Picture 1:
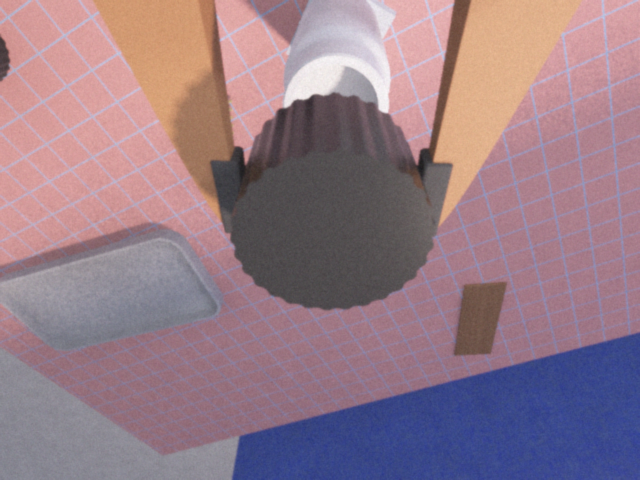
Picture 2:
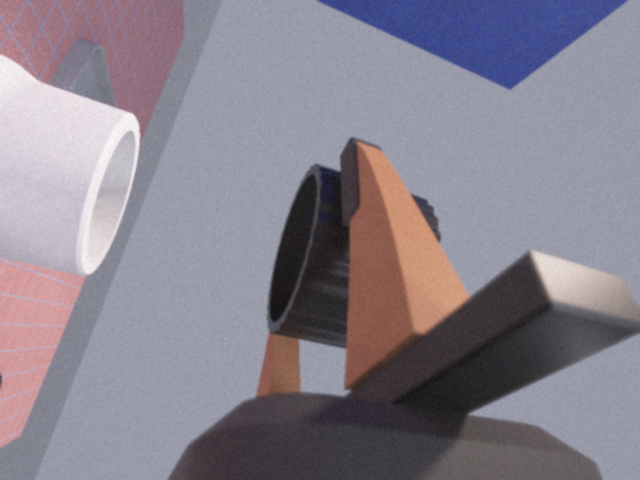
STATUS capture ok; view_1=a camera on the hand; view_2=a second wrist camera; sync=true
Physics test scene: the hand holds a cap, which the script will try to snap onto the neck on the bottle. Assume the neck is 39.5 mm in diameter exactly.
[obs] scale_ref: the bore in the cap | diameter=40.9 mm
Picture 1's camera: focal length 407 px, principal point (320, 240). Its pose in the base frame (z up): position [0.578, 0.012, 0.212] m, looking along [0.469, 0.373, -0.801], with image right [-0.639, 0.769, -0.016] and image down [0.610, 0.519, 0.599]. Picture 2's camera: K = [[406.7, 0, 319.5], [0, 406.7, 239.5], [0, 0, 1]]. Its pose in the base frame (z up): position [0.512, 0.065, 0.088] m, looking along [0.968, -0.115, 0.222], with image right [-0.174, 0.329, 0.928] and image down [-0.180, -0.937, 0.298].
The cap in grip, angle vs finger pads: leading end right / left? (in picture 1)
left
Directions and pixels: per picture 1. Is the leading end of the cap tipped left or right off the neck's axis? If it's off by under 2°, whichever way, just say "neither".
left
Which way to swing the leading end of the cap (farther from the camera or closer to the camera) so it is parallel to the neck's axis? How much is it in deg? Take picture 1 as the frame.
closer, 1.2°
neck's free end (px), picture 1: (335, 109)
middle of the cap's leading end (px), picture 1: (329, 173)
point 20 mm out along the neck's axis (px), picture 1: (333, 133)
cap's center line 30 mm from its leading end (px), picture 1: (332, 239)
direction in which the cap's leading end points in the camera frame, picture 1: [0.00, -0.63, 0.77]
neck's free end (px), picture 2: (113, 196)
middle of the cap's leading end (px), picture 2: (290, 247)
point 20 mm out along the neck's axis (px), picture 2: (198, 220)
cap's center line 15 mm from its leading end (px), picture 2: (342, 260)
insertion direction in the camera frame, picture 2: [-0.92, -0.27, -0.29]
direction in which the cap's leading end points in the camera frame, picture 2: [-0.94, -0.25, -0.24]
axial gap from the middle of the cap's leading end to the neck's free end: 44.9 mm
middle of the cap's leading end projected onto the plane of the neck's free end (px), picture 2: (114, 197)
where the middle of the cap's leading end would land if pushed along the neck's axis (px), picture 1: (333, 110)
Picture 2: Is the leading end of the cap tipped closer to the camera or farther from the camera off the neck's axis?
farther
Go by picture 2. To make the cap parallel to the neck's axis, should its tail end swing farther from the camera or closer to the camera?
farther
